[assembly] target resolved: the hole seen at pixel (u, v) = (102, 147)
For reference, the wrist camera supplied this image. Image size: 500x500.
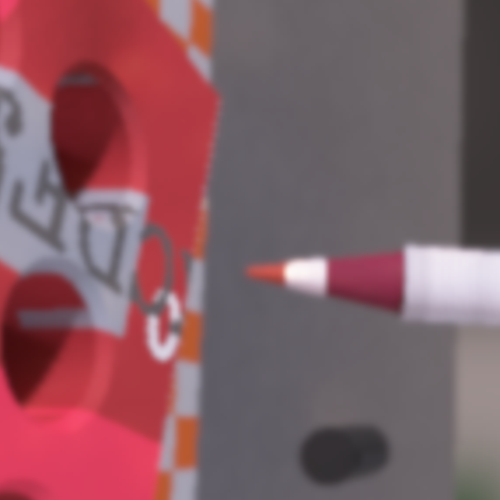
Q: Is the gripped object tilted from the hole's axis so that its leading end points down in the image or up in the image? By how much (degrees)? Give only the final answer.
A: up, 6°

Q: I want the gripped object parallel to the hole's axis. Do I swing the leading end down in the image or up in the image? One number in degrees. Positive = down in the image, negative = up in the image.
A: 6

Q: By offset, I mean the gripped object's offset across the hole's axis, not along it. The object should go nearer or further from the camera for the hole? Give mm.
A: Nearer, 24.4 mm.

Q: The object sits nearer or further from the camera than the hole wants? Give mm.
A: Further, 24.4 mm.

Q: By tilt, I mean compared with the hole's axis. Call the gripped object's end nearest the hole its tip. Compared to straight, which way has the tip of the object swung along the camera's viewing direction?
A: Toward the camera

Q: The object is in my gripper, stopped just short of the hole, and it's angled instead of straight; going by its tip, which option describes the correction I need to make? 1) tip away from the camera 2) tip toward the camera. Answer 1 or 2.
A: 1
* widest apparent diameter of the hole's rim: 149 px
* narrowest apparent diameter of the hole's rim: 81 px
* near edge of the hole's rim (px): [57, 142]
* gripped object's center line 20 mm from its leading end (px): [429, 284]

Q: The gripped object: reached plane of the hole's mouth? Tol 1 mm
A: yes
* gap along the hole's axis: 0.3 mm
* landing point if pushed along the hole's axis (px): [245, 272]
